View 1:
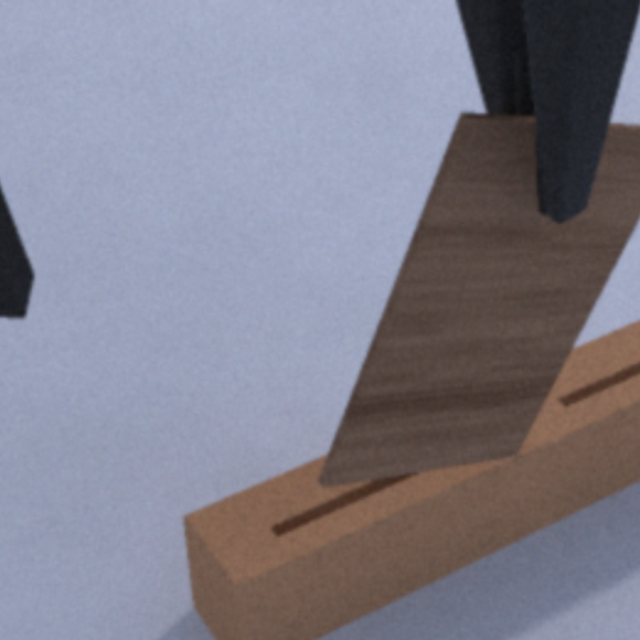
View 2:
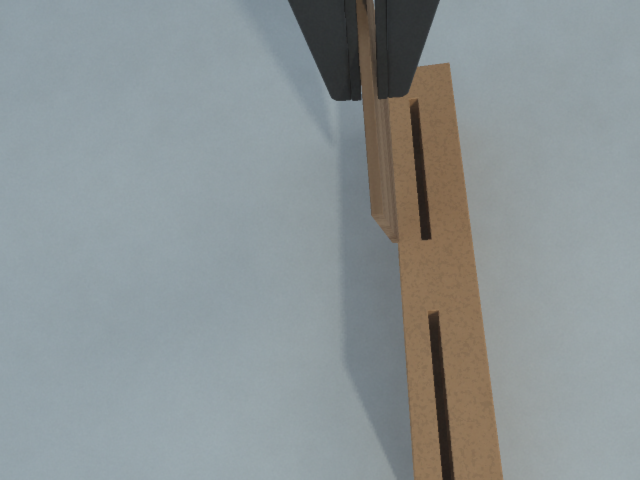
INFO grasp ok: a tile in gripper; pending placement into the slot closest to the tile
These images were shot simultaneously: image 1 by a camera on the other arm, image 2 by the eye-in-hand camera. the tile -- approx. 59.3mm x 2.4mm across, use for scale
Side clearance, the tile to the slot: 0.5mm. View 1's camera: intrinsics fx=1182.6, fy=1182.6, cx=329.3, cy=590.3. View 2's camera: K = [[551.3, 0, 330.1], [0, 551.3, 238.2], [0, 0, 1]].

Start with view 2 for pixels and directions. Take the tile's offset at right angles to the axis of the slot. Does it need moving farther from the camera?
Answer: Yes.
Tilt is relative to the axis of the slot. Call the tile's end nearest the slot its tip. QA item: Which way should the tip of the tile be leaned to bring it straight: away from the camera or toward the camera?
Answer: The tip should be leaned 19° toward the camera.
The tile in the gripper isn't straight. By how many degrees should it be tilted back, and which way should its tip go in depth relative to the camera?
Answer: 19°, tip toward the camera
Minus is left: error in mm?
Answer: -10 mm
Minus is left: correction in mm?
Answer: 10 mm
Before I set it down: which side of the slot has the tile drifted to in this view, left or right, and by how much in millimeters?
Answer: Left, 10 millimeters
